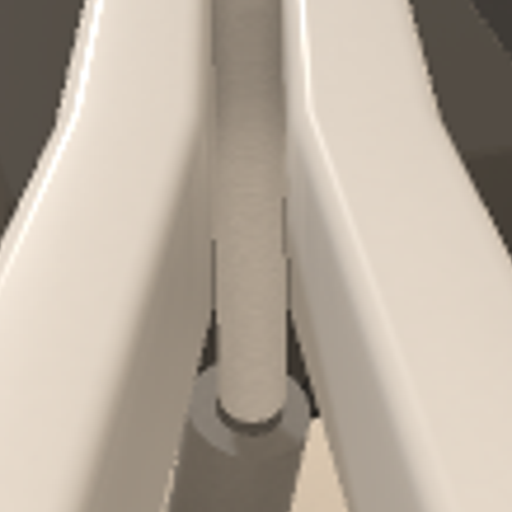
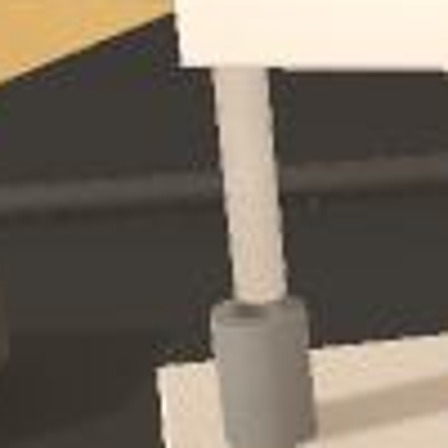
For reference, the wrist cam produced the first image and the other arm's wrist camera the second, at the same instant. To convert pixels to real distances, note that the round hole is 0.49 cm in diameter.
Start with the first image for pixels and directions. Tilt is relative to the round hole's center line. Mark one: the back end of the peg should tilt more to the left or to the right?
right

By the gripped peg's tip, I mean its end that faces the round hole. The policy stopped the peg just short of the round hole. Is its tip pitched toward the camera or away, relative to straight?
Its tip is pitched away from the camera.
